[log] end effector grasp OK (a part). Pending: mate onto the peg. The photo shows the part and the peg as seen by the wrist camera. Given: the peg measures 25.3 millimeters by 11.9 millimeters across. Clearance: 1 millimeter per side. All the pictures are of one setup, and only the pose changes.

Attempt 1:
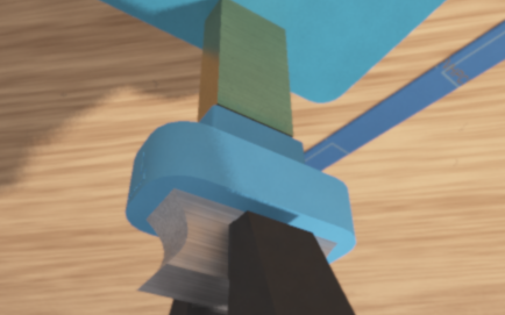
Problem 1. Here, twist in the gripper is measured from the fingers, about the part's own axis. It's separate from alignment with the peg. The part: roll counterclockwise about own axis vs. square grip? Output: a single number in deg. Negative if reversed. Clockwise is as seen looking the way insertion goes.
0
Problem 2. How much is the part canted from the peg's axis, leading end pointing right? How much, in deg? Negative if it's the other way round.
0
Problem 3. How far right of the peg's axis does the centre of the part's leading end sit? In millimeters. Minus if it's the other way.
0
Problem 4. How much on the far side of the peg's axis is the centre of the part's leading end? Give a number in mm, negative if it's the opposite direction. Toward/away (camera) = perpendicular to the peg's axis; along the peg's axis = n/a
0

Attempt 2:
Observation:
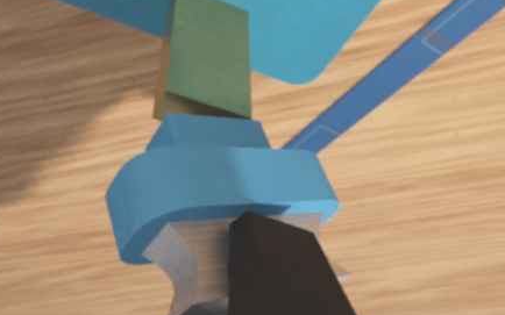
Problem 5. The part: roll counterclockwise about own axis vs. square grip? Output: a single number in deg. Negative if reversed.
1
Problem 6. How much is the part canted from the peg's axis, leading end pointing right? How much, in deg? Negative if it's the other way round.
-19
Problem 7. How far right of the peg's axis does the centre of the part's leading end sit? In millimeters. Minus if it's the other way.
1
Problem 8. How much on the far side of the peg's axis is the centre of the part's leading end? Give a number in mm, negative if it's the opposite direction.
-1

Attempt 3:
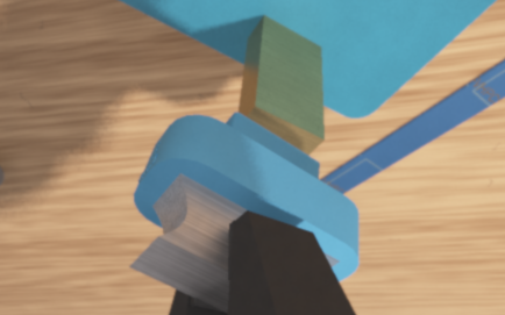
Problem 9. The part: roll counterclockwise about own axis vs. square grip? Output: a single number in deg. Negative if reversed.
0
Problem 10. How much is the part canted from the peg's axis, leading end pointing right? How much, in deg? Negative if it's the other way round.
5
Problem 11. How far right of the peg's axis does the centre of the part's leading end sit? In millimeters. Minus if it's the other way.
-5
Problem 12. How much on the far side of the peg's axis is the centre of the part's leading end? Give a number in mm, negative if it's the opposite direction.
-5

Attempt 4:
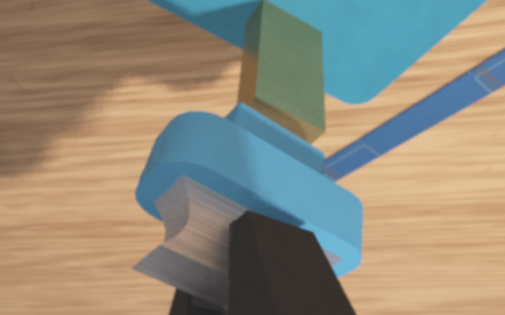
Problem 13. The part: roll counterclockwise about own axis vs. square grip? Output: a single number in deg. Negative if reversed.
-1
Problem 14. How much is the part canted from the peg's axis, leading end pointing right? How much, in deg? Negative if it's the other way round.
6
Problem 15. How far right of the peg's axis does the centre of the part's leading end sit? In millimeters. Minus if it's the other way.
-3
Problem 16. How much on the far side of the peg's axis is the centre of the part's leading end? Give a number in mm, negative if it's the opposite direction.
-5

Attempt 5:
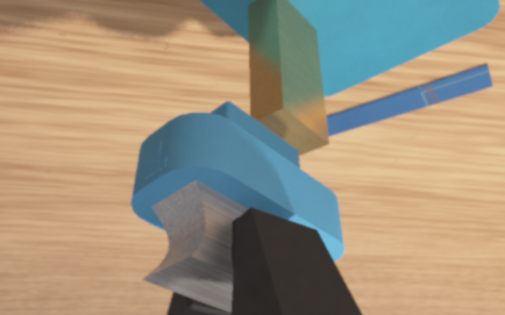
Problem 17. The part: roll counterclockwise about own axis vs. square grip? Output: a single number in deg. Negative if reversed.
-14
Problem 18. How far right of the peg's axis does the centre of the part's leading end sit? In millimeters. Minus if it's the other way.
-14
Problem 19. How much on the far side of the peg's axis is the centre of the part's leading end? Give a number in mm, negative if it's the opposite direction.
-11
